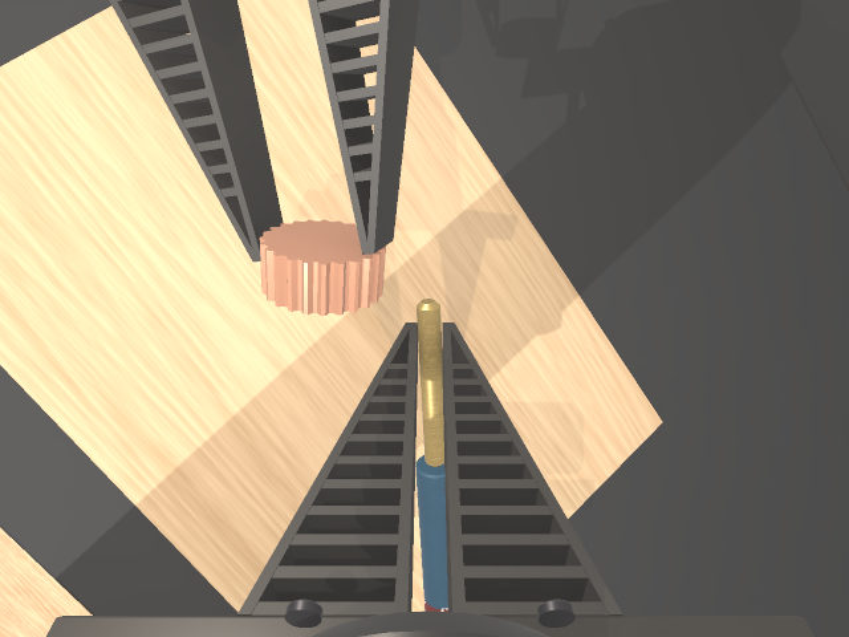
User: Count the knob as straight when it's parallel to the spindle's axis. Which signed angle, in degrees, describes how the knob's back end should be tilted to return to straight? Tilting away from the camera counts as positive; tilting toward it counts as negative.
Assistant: +6°

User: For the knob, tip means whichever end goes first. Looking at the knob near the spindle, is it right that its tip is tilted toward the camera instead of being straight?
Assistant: No

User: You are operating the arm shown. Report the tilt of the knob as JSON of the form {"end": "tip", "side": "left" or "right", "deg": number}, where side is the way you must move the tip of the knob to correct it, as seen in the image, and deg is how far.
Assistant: {"end": "tip", "side": "right", "deg": 8}

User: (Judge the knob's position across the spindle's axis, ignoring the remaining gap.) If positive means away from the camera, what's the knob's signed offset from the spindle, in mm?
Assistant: +8.0 mm

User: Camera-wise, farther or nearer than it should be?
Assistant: Farther

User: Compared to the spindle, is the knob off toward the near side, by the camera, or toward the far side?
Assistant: Toward the far side, 8.0 mm.

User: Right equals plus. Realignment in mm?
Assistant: 28.4 mm

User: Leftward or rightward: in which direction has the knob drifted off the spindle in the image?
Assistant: Leftward
